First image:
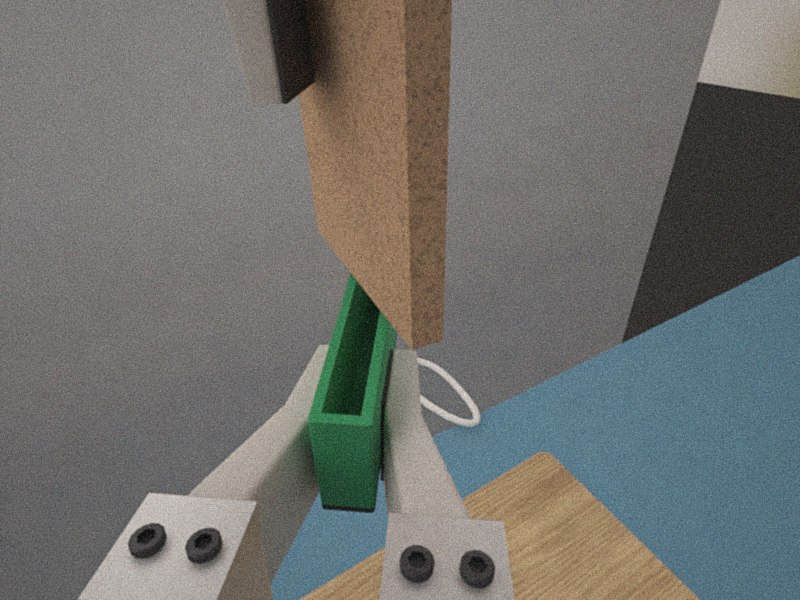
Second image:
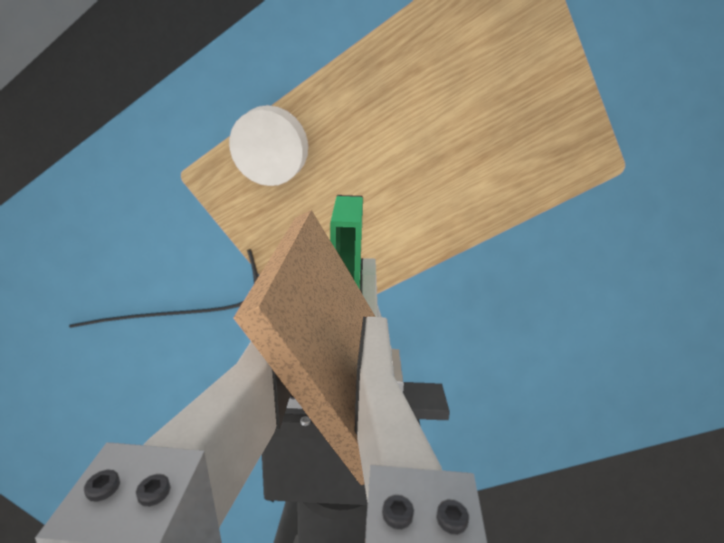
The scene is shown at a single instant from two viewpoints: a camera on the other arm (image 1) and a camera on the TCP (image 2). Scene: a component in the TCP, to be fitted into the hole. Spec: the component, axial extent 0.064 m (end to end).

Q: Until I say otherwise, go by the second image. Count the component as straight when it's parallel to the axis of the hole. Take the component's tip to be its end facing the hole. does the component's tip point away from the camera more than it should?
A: yes

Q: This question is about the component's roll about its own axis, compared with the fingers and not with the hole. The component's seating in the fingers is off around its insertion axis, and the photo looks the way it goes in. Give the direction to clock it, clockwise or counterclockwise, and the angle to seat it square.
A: clockwise, 30°

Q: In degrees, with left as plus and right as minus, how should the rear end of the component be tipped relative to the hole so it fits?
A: -3°

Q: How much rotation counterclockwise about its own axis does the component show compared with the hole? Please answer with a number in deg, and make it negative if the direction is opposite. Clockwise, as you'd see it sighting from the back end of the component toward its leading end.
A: 30

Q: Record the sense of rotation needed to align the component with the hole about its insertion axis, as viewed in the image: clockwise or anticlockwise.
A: clockwise

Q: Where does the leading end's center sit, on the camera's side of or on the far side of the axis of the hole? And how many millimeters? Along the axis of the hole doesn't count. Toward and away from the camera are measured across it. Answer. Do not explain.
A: 9.4 mm to the camera's side

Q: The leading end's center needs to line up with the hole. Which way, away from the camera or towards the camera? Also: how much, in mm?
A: 9.4 mm away
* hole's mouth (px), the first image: [364, 311]
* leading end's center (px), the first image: [368, 275]
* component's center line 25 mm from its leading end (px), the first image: [360, 174]
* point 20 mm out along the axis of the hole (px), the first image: [360, 233]
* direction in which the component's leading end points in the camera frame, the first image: [0.03, 0.83, 0.56]
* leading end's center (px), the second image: [344, 280]
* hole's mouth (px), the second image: [344, 296]
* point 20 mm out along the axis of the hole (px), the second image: [341, 327]
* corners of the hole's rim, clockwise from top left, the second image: [335, 226], [355, 227], [352, 355], [335, 354]
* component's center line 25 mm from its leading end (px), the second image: [336, 317]
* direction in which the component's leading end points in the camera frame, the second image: [0.07, -0.45, 0.89]
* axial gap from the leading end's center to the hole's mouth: 3.5 mm
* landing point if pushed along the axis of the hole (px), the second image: [344, 276]
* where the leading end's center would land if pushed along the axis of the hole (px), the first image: [369, 287]
